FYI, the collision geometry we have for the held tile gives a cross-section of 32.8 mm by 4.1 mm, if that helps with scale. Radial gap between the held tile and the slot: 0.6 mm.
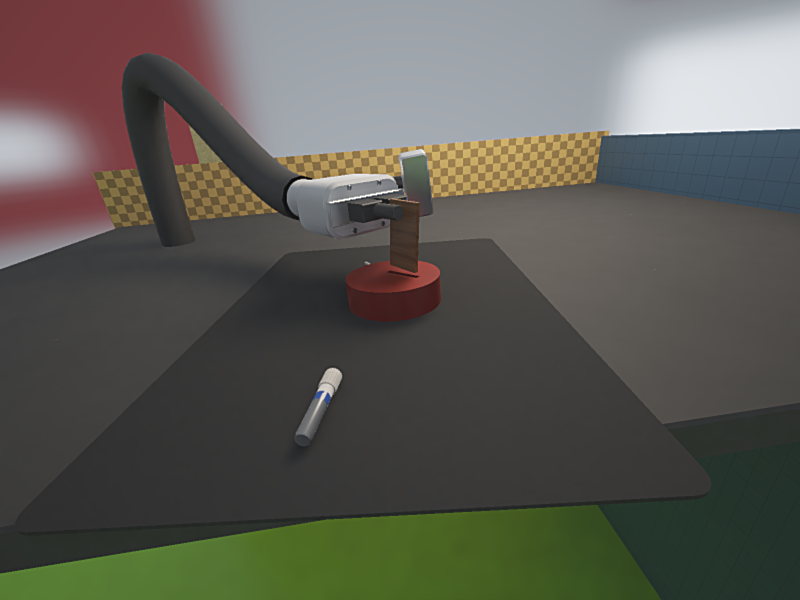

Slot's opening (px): [402, 274]
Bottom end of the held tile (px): [403, 268]
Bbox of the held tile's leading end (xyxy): [389, 264, 417, 273]
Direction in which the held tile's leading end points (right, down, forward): [-0.01, 0.92, 0.39]
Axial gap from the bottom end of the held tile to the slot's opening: 3.7 mm
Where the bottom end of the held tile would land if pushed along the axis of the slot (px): [403, 272]
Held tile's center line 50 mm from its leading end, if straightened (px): [399, 212]
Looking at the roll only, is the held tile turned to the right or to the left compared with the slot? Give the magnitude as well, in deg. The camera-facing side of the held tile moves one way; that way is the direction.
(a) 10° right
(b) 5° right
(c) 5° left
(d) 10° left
d
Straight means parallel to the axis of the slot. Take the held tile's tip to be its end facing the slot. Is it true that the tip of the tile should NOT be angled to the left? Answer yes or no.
yes
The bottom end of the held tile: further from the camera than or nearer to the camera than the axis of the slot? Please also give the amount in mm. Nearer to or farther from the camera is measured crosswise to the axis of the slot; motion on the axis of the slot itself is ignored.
Hard to tell from this view: somewhere between 1.0 mm nearer and 11.0 mm further. A closer look or another angle would help.
